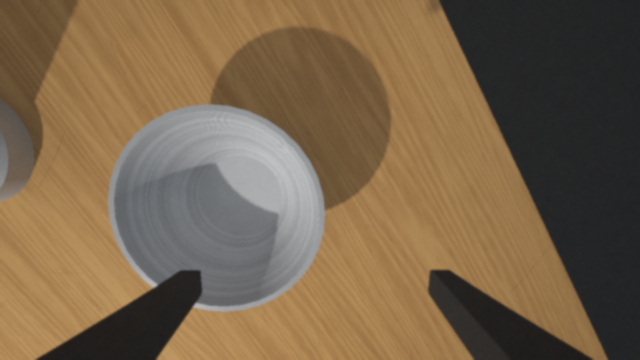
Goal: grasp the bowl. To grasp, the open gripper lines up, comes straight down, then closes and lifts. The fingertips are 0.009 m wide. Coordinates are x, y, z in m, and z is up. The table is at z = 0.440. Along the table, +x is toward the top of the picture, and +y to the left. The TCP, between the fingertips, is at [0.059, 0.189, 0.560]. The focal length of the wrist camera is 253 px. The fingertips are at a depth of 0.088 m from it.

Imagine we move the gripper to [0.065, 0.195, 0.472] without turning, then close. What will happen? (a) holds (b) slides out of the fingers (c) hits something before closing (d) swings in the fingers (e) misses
d

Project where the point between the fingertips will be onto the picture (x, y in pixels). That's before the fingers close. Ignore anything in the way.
[307, 200]
